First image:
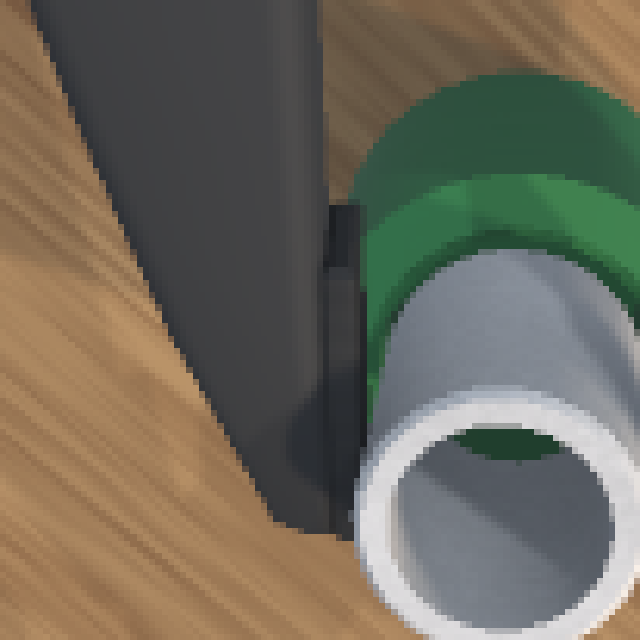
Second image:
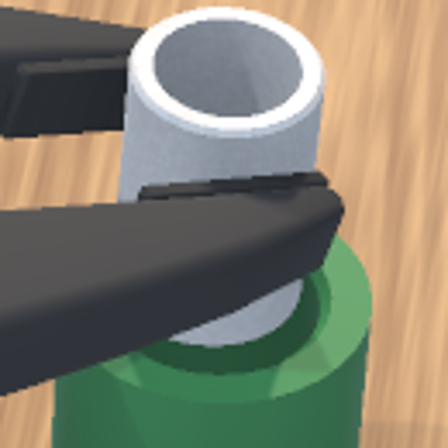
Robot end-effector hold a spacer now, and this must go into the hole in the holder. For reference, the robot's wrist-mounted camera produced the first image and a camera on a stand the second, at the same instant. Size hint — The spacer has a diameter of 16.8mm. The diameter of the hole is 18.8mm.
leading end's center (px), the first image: (514, 371)
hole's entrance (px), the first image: (518, 377)
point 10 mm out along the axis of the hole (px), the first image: (517, 432)
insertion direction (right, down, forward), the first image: [0.02, -0.42, 0.91]
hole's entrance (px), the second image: (215, 295)
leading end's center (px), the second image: (206, 280)
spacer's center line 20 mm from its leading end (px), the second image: (223, 107)
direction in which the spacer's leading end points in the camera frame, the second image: [-0.04, 0.66, 0.75]
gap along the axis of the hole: 2.7 mm
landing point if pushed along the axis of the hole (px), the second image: (204, 302)
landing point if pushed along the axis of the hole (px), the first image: (514, 357)
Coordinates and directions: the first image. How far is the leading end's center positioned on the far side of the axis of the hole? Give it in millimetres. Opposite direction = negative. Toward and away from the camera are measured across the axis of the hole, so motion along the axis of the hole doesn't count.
-1.4
